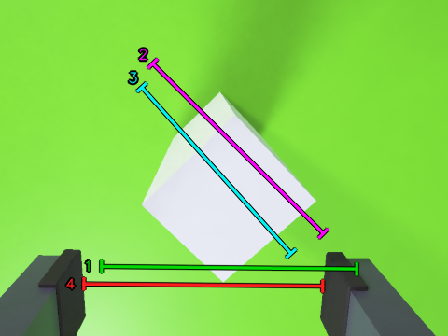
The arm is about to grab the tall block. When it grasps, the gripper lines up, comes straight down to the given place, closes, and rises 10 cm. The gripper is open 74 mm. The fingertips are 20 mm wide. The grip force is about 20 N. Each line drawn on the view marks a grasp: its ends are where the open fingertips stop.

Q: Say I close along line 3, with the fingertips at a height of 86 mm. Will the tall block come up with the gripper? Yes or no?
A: Yes
